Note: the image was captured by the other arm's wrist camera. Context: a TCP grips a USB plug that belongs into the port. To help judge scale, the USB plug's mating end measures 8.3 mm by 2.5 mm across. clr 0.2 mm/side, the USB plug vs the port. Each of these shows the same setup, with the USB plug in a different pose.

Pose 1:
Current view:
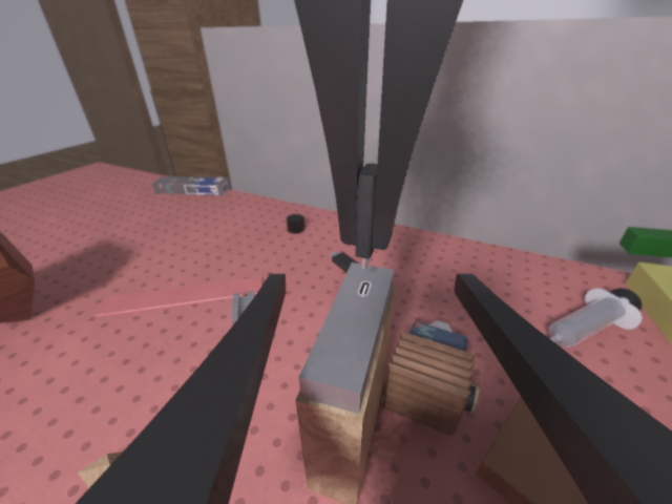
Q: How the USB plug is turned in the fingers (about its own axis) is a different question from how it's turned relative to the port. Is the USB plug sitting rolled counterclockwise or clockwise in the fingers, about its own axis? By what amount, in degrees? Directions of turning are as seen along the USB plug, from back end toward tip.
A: 0 deg
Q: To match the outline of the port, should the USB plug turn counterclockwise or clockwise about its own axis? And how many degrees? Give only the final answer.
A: 0 deg
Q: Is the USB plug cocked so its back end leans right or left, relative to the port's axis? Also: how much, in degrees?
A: 0 deg
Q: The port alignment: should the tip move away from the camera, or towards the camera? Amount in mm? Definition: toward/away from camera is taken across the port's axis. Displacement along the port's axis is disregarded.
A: 0.0 mm
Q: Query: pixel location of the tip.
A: [365, 263]
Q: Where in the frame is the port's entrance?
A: [364, 288]
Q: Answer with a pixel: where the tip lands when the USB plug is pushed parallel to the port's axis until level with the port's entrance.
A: [364, 288]

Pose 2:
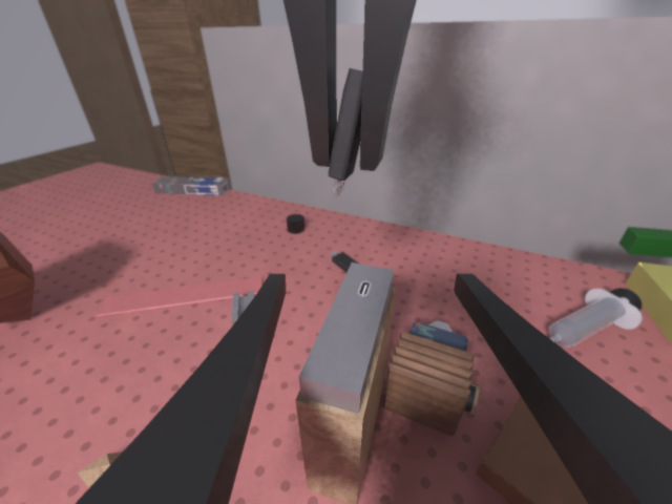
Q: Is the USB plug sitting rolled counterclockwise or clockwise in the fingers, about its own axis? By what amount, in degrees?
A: Counterclockwise, 1 deg
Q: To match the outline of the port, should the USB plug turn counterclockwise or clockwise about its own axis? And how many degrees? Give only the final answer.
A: 0 deg
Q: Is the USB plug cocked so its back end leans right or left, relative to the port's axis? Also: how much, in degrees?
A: Right, 11 deg
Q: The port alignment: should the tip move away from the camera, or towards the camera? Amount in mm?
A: Towards, 1.2 mm
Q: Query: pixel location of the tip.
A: [337, 193]
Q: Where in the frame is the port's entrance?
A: [364, 288]
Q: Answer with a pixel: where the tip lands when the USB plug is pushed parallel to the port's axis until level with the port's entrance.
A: [337, 286]

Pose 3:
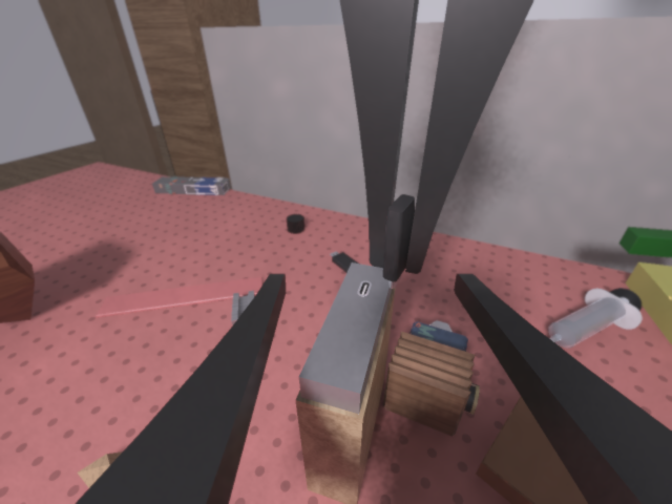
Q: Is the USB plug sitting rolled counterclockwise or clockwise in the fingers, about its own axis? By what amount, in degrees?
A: Clockwise, 16 deg
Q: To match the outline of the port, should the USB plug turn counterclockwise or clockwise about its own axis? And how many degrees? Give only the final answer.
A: Counterclockwise, 16 deg
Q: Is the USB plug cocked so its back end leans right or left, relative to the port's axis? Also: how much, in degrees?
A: Left, 2 deg
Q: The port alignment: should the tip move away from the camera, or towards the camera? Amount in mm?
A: Towards, 3.3 mm
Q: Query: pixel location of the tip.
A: [394, 282]
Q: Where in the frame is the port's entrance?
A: [364, 288]
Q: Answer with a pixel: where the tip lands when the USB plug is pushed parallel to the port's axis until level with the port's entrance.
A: [394, 286]
